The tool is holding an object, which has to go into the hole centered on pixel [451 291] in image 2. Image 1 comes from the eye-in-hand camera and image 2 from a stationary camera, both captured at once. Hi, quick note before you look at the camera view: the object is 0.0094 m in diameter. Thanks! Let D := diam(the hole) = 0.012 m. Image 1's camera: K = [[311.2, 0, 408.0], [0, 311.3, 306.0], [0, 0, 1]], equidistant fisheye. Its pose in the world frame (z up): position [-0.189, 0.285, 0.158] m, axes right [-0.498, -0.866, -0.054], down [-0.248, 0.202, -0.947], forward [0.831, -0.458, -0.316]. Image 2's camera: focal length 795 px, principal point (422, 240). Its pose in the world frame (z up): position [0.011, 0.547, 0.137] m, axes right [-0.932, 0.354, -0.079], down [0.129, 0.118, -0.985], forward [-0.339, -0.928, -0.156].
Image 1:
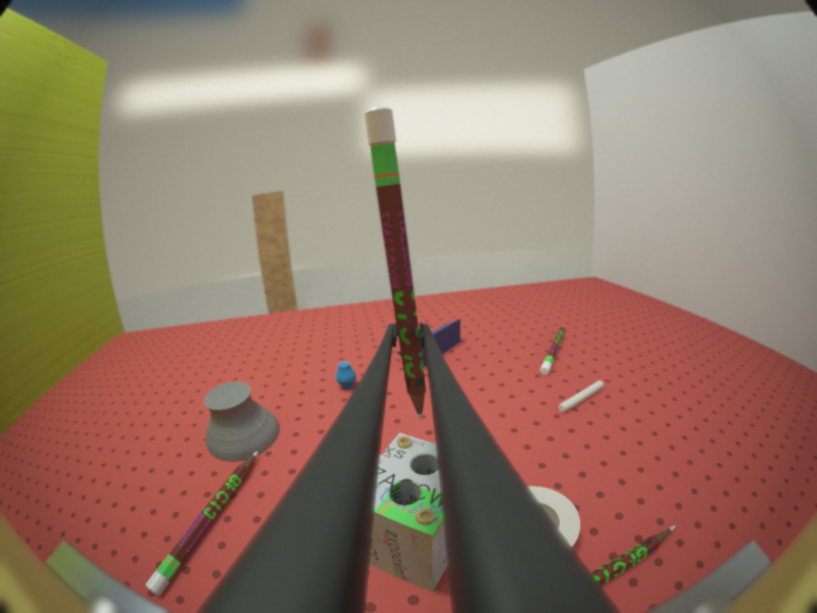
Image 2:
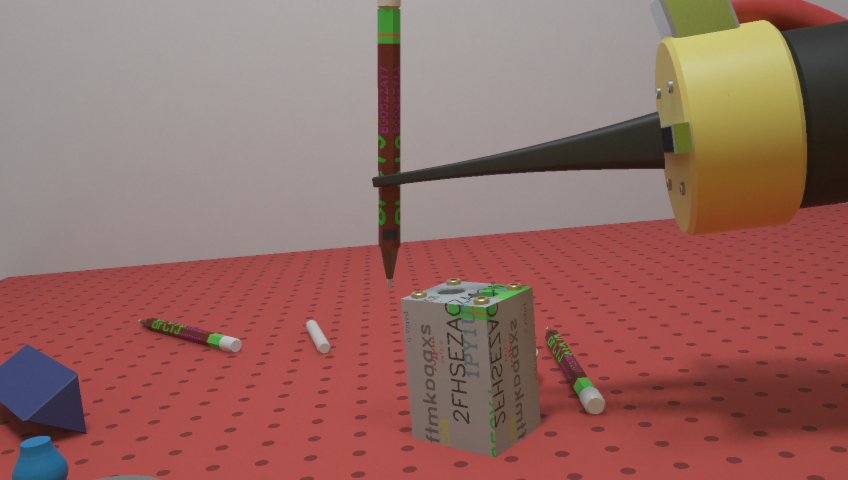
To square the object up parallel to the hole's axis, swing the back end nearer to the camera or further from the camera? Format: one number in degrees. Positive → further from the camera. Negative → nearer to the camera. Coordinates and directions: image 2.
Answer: 5

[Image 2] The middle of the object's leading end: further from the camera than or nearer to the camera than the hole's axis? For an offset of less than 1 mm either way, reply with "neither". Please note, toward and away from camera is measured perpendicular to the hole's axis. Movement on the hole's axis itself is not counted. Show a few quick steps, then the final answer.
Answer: Image 2: leading end at (389, 288), hole at (451, 291)
Image 1: leading end at (420, 419), hole at (425, 463)
Let g be the gap along the axis, d the offset away from image 2's camera, and s the offset to the right in image 2
s ≈ -26.2 mm
In image 2 it looks 2.9 mm out along the axis: 0.98 g + 0.22 d + 0.01 s = 2.9
In image 1 it looks -1.3 mm across the axis (right is positive): 0.98 d + 0.2 s = -1.3
Solving: g = 2.3 mm, d = 4.0 mm
So: Further

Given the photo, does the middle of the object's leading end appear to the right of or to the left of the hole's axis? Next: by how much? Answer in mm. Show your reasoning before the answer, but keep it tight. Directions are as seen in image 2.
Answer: Leading end at (389, 288), hole at (451, 291)
Gap along the axis ≈ 2.3 mm
Pushed straight in, it lands at (390, 294)
Its miss has a component of 61.1 px to the left
Scale that way ≈ 2.33 px/mm
Offset = 61.1 / 2.33 = 26.2 mm
So: Left, 26.2 mm

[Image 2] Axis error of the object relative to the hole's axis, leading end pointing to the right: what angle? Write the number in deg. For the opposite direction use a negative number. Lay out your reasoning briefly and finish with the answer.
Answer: Leading end at (389, 288)
50 mm back along its center line: (389, 173)
If it were straight, that would be at (379, 173)
The difference has a component of 10.1 px to the right
At about 2.39 px/mm, that's 10.1 / 2.39 = 4.2 mm
Its back end leans asin(4.2 / 50) = 5° that way, so its leading end points to the left
So: -5

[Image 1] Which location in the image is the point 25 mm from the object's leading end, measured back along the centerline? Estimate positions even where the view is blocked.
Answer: (414, 377)

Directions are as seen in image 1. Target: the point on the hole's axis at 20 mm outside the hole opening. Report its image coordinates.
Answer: (423, 427)

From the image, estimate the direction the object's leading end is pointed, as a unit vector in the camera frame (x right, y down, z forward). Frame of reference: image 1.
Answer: [0.12, 0.91, 0.41]

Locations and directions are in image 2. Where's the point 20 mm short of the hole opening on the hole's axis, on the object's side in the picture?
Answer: (447, 244)

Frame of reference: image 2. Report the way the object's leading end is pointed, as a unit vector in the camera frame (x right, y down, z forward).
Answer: [-0.01, 0.97, 0.24]

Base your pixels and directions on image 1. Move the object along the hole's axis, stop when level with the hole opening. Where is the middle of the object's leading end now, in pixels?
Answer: (420, 423)

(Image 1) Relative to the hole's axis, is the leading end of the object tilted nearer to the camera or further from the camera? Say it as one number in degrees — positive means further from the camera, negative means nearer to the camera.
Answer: 6

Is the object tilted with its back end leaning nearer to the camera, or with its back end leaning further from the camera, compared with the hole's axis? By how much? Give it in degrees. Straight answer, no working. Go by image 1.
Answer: Nearer, 6 degrees
